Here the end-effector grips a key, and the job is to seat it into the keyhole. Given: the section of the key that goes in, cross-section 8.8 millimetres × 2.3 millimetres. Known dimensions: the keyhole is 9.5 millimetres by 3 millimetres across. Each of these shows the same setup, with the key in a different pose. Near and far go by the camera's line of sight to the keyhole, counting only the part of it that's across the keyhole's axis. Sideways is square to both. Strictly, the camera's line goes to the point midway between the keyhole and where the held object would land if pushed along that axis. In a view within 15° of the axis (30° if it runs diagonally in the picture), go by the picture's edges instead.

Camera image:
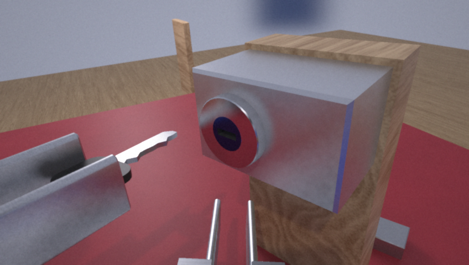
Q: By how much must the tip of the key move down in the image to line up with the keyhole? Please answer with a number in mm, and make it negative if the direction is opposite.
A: +10.6

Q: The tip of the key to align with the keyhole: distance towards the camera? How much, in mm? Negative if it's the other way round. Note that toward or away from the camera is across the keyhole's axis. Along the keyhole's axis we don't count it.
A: +30.5
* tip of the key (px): (175, 133)
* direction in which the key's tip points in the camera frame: [0.51, -0.35, 0.78]

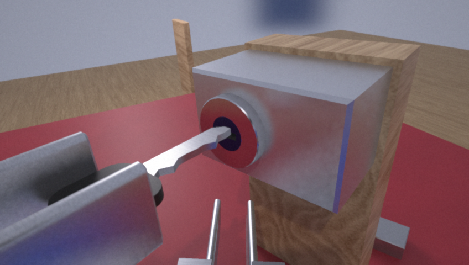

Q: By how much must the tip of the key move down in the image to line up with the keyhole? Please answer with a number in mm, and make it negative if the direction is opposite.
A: +0.9

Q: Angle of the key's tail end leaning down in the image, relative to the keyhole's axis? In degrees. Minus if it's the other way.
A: -1

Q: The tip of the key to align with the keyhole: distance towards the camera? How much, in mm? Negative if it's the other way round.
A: -13.4
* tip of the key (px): (227, 130)
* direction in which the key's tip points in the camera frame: [0.64, -0.37, 0.67]

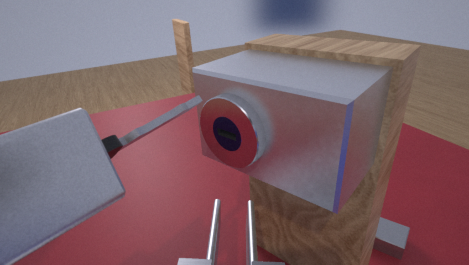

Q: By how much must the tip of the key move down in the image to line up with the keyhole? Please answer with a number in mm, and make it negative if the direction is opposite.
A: +15.8

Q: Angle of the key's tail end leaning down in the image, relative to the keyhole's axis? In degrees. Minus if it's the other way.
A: +5

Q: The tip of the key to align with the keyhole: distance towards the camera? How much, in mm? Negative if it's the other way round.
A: -9.3
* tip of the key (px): (199, 99)
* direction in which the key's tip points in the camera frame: [0.63, -0.47, 0.61]
